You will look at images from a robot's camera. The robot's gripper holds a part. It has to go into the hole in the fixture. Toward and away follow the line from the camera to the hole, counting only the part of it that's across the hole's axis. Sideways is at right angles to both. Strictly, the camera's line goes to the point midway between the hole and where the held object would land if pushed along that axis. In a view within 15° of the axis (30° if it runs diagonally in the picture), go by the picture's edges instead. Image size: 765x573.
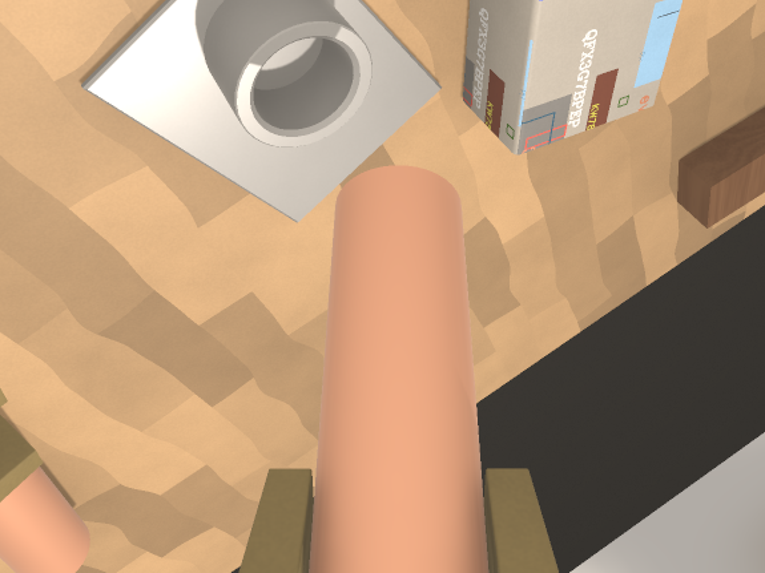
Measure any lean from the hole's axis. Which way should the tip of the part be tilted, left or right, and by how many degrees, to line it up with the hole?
Left, 26 degrees
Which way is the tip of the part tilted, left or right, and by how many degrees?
Right, 26 degrees
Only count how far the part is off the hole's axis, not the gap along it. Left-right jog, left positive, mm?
1.4 mm
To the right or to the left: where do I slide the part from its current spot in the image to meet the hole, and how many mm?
To the left, 1.4 mm
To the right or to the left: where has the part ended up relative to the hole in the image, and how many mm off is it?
To the right, 1.4 mm
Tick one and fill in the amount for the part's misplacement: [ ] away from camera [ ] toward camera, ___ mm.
Toward camera, 0.9 mm
